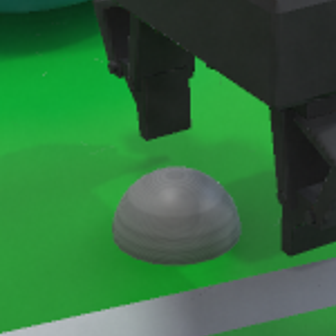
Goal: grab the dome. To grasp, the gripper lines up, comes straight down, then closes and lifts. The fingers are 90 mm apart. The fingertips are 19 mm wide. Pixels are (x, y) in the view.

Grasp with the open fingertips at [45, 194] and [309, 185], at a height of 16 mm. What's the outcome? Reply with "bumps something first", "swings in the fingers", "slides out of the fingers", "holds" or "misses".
slides out of the fingers
